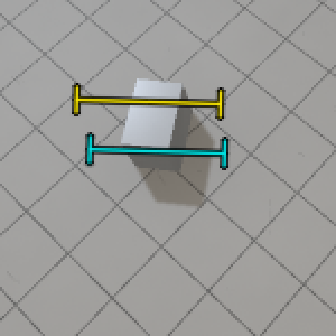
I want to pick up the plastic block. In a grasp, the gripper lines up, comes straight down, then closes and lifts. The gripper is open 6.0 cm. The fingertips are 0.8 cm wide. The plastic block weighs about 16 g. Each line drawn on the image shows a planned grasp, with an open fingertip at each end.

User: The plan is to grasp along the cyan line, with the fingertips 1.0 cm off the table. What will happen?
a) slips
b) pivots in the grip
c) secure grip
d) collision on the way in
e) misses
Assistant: c
